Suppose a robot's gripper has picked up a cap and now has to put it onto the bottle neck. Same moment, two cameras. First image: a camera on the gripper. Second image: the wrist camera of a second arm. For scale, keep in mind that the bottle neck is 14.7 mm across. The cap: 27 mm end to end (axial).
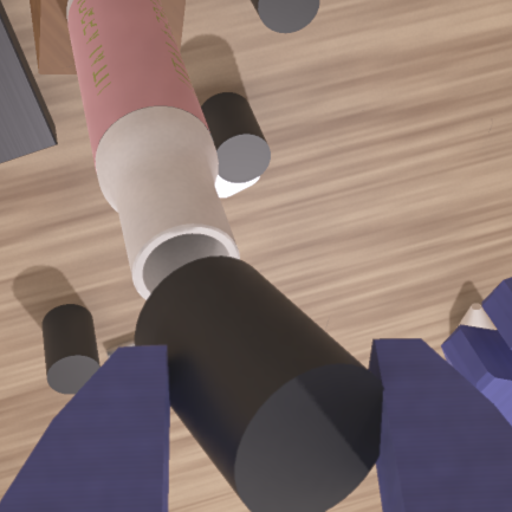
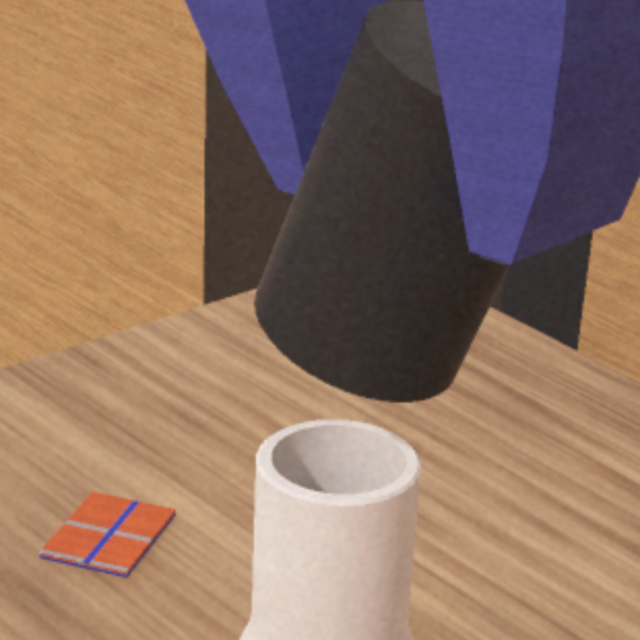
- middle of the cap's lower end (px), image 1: (203, 323)
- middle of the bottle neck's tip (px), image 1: (187, 269)
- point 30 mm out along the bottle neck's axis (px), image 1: (236, 441)
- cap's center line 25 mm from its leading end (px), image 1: (306, 434)
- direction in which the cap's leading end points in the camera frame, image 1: [-0.48, -0.32, 0.81]
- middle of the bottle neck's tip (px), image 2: (339, 458)
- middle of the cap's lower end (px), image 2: (355, 335)
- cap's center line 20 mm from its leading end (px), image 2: (443, 138)
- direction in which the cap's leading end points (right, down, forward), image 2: [-0.38, 0.75, 0.54]
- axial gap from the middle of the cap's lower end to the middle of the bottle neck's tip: 11.9 mm
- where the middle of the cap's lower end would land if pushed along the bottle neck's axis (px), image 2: (348, 455)
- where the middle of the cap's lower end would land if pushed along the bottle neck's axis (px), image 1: (186, 262)
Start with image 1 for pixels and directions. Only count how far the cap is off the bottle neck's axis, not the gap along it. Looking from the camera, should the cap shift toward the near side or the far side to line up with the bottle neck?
Far side
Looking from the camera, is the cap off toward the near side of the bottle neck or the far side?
Near side
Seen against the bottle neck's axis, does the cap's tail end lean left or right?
right
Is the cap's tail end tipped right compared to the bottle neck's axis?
yes
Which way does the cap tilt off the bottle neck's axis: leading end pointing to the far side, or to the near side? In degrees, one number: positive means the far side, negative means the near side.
+8.6
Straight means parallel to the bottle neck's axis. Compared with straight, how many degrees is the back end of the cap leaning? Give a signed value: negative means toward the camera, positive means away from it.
-8.6°
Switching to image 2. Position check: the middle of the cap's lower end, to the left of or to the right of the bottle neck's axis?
right
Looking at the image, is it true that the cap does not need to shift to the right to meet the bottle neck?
Yes
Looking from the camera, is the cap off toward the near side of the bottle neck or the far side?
Far side
